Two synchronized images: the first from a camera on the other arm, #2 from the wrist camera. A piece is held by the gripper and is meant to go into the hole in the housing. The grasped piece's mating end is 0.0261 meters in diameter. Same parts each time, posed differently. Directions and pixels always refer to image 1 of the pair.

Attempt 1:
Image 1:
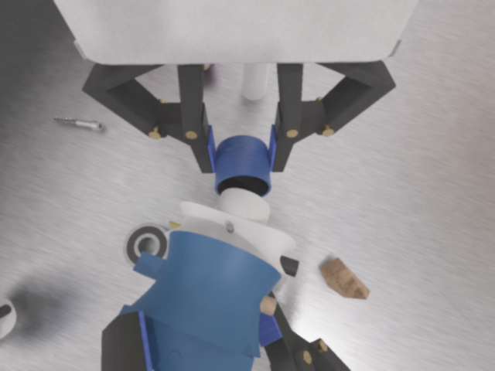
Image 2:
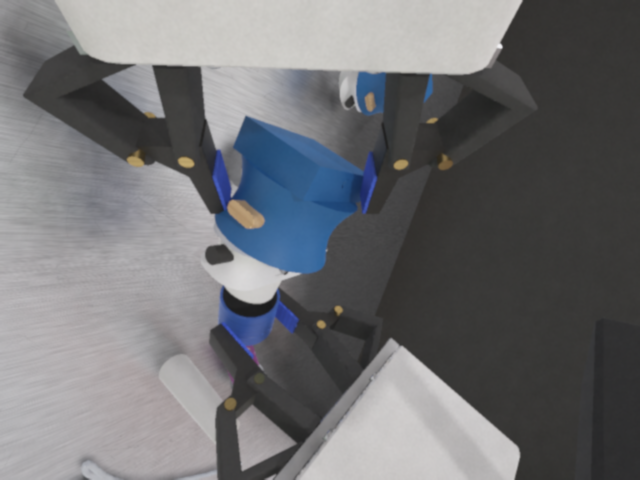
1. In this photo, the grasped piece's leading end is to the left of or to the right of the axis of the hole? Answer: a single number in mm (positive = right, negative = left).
1
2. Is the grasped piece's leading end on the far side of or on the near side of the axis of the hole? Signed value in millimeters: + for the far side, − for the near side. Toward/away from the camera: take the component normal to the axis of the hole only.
1
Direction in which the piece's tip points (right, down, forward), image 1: [0.33, -0.81, 0.48]

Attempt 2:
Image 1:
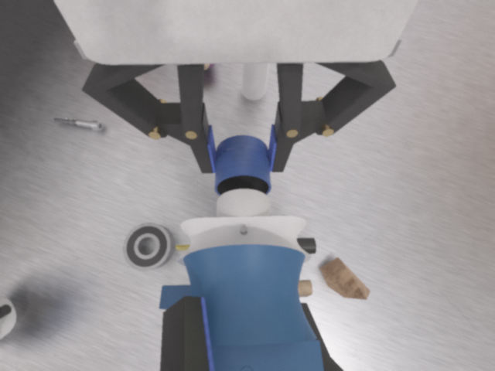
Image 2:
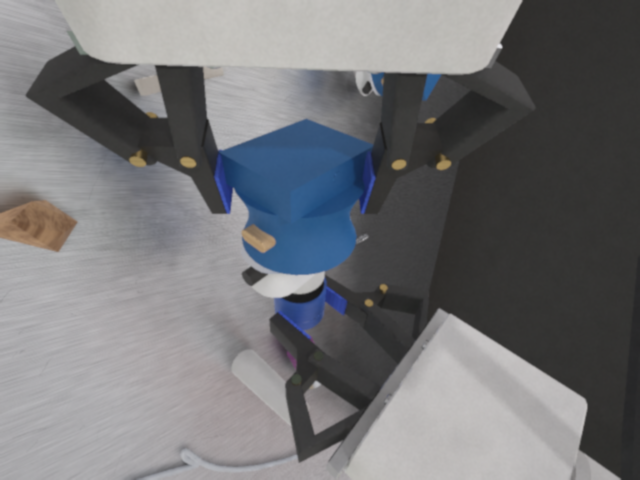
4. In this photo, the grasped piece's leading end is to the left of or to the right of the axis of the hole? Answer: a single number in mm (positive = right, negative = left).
0
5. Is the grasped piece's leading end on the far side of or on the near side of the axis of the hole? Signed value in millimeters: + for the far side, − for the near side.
0
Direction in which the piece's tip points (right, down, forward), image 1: [-0.03, -0.87, 0.49]
